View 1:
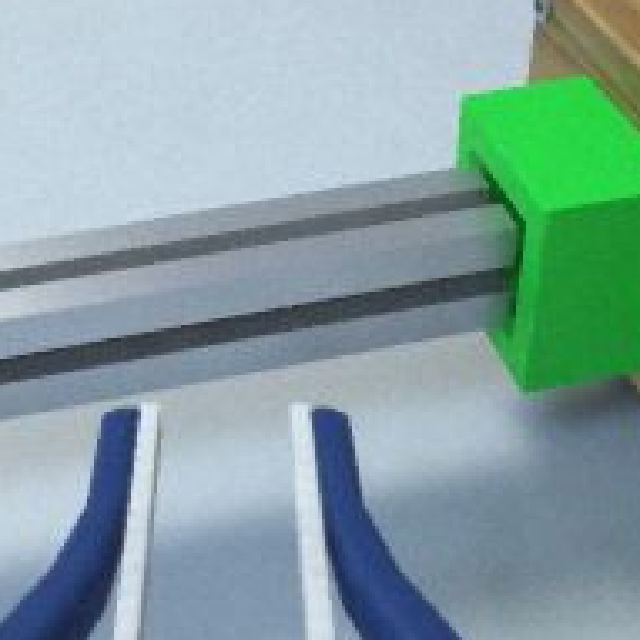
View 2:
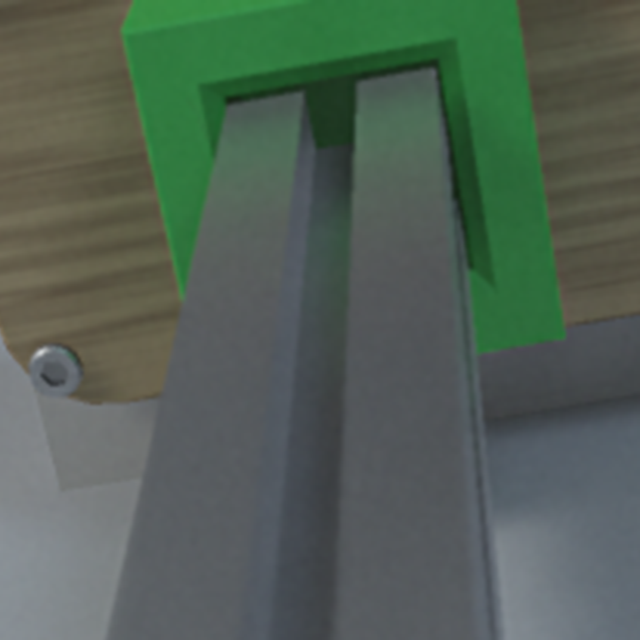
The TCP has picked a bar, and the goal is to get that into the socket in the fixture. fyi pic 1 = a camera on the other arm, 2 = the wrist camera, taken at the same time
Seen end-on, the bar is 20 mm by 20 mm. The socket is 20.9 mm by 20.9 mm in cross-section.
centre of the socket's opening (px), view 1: (490, 244)
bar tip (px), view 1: (490, 244)
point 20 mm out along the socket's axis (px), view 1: (379, 264)
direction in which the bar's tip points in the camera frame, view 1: [0.97, -0.19, 0.13]
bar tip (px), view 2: (350, 190)
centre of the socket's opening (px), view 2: (350, 190)
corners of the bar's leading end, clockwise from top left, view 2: (227, 105), (434, 67), (468, 271), (269, 306)
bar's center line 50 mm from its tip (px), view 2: (342, 360)
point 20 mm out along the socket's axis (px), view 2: (347, 250)
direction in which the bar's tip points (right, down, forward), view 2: [0.00, -0.50, 0.87]
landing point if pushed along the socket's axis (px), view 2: (350, 189)
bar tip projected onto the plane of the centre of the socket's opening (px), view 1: (490, 244)

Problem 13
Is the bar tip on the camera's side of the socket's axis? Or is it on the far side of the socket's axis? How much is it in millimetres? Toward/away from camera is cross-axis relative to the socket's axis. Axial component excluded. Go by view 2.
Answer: camera's side, 0.1 mm
